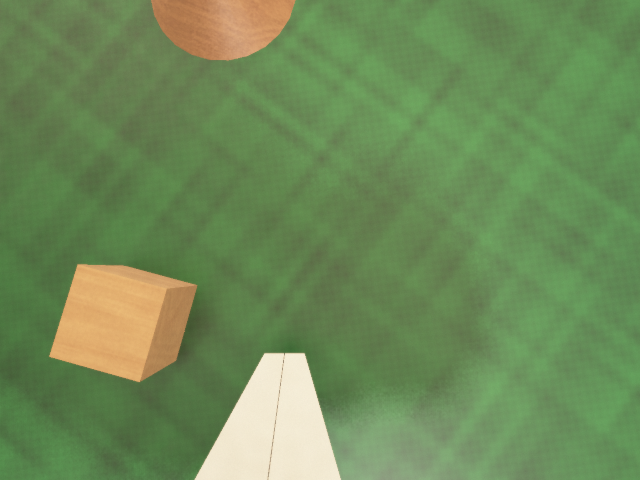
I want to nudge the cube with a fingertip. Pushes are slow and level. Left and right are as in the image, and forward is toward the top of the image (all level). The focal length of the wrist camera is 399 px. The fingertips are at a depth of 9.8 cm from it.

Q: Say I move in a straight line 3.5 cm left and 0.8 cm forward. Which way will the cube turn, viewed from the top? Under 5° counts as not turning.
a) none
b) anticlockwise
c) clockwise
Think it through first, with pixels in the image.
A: The push goes from (286, 366) to (147, 332).
In the image, it goes mostly left.
The center of mass is at (131, 317). Projected to the push's height, it's at (141, 314).
The push's line passes below the center of mass.
Pushing left, below the center of mass, turns it clockwise.
Answer: c
